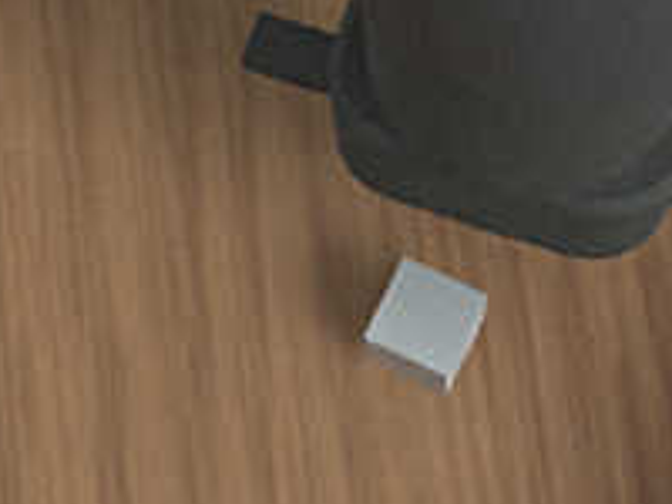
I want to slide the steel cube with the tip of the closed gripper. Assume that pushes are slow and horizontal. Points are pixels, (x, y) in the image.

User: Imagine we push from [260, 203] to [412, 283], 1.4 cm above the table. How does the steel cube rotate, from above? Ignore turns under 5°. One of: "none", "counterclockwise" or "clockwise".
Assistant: clockwise
